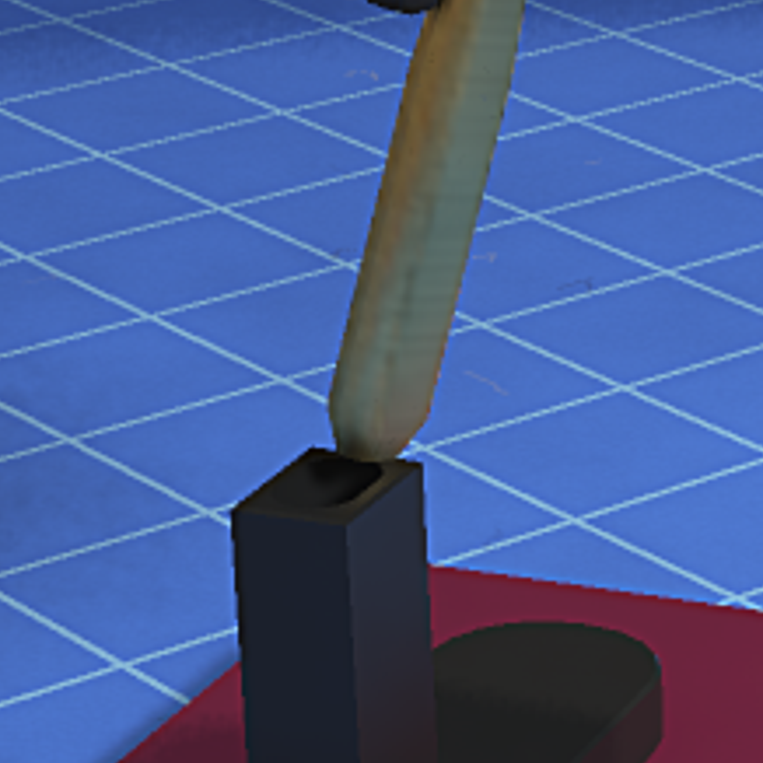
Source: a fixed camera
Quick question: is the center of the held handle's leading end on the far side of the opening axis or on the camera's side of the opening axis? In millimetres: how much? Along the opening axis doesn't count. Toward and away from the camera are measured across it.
Far side, 3.8 mm

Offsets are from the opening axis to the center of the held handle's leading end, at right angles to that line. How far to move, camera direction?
3.8 mm toward the camera.

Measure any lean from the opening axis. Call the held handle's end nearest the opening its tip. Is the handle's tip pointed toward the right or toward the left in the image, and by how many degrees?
Toward the left, 16°

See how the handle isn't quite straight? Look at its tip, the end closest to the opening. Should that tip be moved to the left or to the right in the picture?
Right

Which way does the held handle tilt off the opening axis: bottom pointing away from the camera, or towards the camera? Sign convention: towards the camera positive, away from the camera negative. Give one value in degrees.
+5

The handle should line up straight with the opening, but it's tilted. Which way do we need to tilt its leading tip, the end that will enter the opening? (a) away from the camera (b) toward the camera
a

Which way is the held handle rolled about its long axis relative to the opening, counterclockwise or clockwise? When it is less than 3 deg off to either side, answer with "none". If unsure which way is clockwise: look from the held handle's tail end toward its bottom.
Clockwise
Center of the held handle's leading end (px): [367, 453]
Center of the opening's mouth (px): [327, 482]
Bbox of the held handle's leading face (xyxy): [336, 445, 397, 462]
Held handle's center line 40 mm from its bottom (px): [473, 24]
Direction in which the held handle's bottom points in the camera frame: [-0.28, 0.93, 0.22]
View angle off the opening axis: 68 deg
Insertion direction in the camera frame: [-0.03, 0.93, 0.38]
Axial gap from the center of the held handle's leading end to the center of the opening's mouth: 1.0 mm
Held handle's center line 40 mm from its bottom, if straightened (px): [343, 20]
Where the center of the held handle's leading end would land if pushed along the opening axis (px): [367, 464]
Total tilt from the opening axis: 17 deg
